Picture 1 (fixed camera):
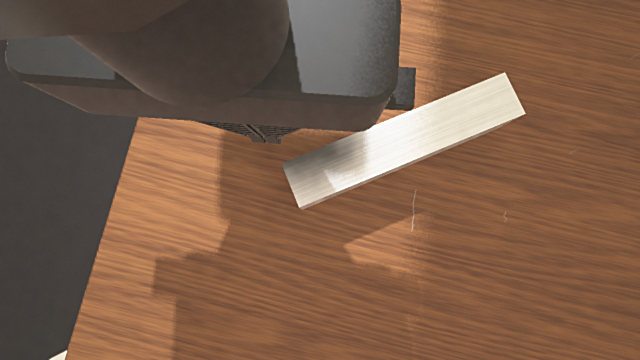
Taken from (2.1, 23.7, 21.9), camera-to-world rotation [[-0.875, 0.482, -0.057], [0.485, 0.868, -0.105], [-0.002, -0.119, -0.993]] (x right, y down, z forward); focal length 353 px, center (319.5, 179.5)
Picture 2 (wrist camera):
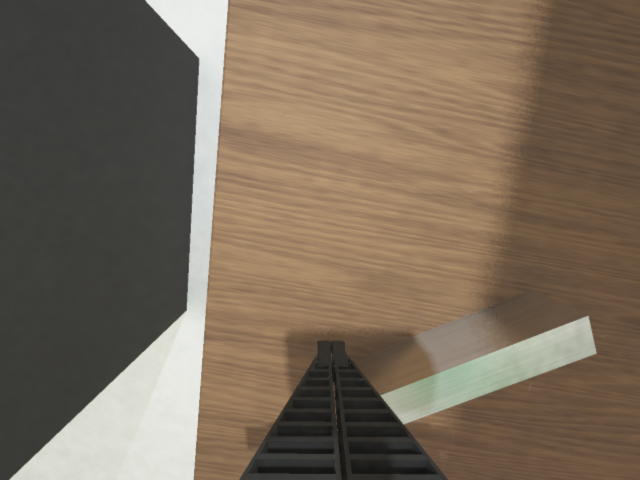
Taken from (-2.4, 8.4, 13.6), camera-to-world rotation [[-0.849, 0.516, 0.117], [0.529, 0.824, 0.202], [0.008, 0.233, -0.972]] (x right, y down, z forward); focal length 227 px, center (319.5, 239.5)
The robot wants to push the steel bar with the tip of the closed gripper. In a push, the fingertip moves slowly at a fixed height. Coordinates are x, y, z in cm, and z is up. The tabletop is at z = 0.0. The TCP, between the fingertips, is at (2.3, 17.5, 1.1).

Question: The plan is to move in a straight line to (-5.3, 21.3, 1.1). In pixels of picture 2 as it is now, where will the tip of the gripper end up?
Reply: (462, 337)

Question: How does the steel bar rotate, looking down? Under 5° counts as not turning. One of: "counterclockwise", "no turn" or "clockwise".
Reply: no turn

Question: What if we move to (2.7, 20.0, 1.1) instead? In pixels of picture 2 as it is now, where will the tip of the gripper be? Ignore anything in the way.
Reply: (345, 378)
